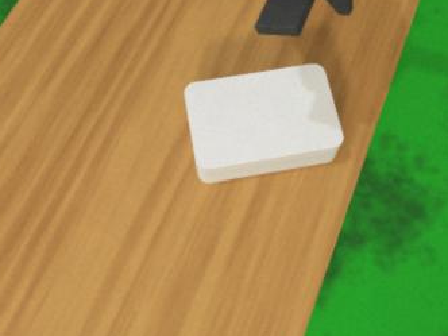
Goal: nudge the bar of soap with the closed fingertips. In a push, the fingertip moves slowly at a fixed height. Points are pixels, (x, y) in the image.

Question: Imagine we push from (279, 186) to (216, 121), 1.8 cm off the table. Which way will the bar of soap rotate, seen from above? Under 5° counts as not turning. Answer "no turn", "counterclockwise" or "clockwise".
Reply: clockwise
